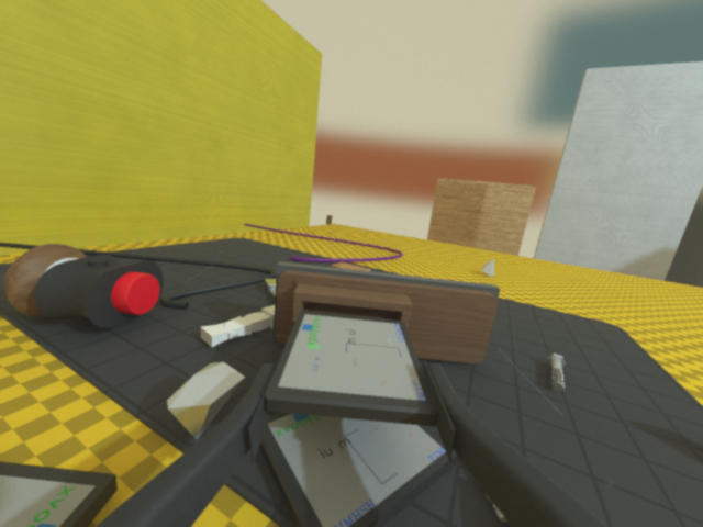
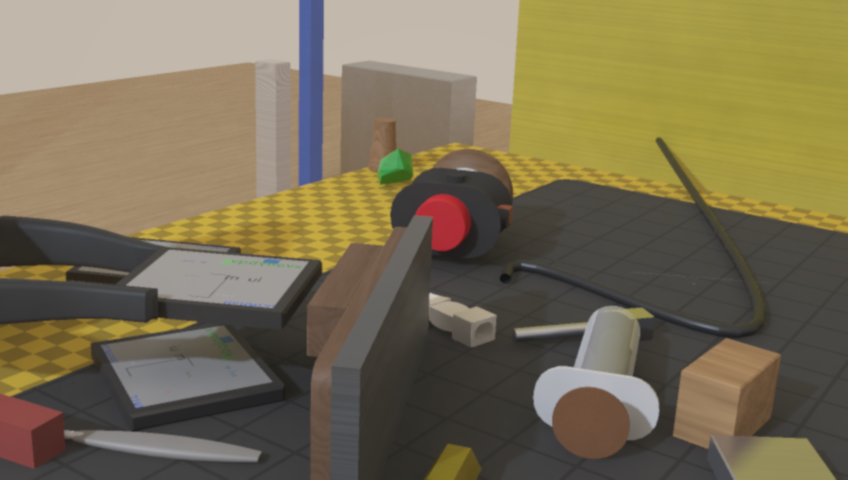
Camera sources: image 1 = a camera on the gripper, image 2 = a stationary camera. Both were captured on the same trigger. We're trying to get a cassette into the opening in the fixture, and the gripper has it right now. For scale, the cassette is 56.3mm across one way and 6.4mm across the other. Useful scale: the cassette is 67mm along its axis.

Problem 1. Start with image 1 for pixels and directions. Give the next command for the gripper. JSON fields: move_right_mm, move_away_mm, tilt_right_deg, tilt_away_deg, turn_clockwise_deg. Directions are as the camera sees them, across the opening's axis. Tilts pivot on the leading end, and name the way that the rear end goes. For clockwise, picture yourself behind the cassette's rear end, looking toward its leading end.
{"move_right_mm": 0.2, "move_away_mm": -0.2, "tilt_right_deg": 0, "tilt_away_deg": 0, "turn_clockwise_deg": 0}
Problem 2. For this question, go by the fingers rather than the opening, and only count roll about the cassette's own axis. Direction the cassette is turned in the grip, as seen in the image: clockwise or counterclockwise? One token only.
clockwise
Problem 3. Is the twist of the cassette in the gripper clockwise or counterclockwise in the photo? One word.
clockwise
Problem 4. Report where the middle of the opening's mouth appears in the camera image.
[351, 312]
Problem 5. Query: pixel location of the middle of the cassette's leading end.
[351, 320]
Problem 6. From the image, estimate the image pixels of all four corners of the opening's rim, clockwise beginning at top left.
[302, 300], [402, 311], [400, 324], [301, 314]
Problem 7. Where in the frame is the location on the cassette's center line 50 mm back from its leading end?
[351, 378]
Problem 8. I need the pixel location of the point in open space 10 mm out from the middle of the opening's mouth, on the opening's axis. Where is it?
[351, 320]
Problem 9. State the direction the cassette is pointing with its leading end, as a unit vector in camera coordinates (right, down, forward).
[0.00, -0.25, 0.97]
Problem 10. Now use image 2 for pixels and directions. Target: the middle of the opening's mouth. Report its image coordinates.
[330, 294]
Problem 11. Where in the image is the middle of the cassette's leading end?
[304, 292]
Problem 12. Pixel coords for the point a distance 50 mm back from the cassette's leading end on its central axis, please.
[175, 281]
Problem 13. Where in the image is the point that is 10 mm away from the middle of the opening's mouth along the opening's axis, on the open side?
[304, 292]
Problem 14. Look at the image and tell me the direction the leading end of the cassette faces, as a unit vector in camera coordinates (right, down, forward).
[0.99, 0.08, -0.12]
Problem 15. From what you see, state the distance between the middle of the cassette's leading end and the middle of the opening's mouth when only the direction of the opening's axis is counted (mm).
10 mm
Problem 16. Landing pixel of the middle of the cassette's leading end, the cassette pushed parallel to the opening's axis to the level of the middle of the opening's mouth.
[330, 295]
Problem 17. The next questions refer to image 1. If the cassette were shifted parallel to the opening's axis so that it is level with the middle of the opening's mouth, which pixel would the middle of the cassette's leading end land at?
[351, 313]
